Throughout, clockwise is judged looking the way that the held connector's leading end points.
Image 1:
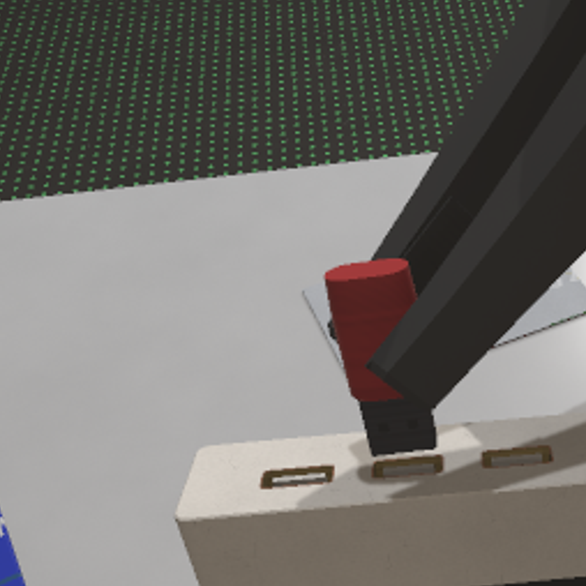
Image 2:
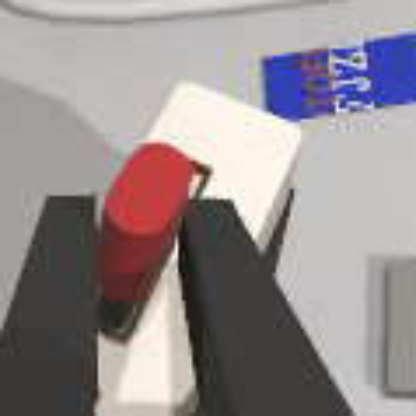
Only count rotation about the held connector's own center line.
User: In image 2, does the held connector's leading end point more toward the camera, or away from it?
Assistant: Away
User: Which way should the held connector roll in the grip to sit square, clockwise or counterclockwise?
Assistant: Counterclockwise
